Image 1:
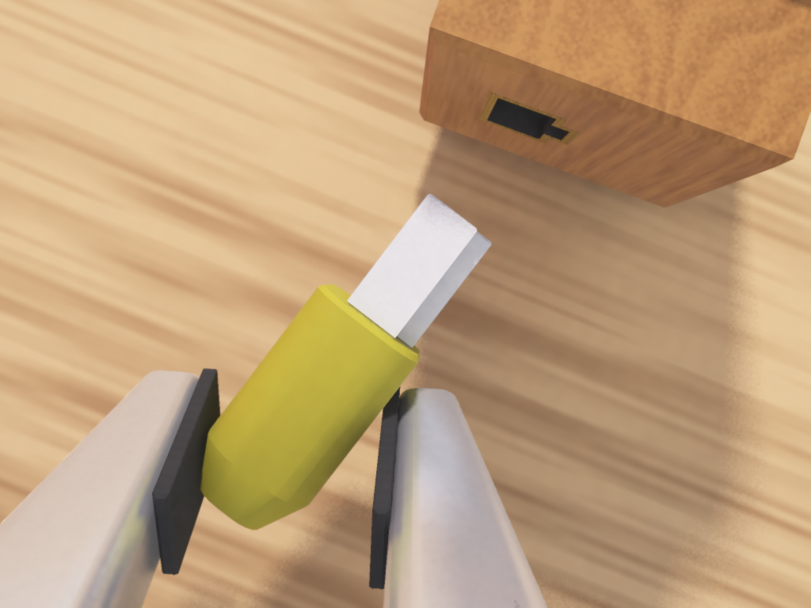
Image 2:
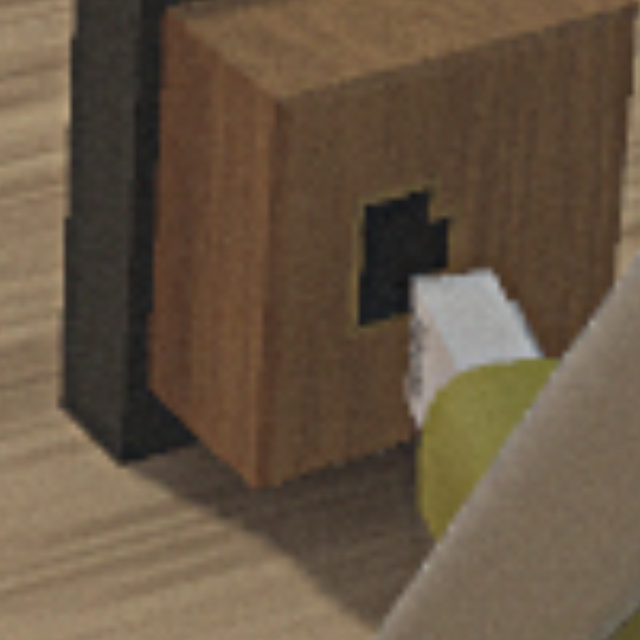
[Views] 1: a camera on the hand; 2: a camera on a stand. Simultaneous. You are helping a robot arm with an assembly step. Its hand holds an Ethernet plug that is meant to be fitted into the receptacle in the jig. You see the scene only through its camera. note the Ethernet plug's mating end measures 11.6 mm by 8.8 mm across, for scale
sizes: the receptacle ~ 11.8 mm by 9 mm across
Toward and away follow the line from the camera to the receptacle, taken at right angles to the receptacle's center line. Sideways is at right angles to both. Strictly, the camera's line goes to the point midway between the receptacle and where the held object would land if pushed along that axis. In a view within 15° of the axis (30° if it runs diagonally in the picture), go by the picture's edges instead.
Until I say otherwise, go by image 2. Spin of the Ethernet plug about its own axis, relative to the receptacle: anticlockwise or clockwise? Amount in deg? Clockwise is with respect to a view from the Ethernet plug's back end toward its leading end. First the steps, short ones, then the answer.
Across its leading end, its midline runs from (396, 338) to (499, 327)
Matched to the receptacle, that would run from (396, 337) to (499, 328)
So it's rolled about 2° anticlockwise
Answer: 2° anticlockwise

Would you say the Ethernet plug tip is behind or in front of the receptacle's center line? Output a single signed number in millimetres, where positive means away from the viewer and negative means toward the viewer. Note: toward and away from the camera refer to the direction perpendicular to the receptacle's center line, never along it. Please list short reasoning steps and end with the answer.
Image 2: leading end at (448, 332), receptacle at (393, 257)
Image 1: leading end at (453, 214), receptacle at (519, 119)
Let g be the gap along the axis, d the offset away from image 2's camera, and s the offset downward in image 2
s ≈ 1.8 mm
In image 2 it looks 7.2 mm out along the axis: 0.72 g + 0.69 d = 7.2
In image 1 it looks 12.4 mm out along the axis: 0.97 g + 0.18 d + 0.15 s = 12.4
Solving: g = 13.1 mm, d = -3.2 mm
Answer: -3.2

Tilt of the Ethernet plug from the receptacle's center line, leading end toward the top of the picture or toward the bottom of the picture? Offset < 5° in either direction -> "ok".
up

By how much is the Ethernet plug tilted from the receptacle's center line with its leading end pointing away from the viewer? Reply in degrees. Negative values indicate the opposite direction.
10
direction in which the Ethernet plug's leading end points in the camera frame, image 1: [0.61, -0.79, -0.05]
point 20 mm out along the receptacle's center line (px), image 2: (531, 374)
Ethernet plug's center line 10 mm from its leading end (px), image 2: (484, 406)
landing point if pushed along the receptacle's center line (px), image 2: (359, 257)
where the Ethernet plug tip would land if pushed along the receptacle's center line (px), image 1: (492, 106)
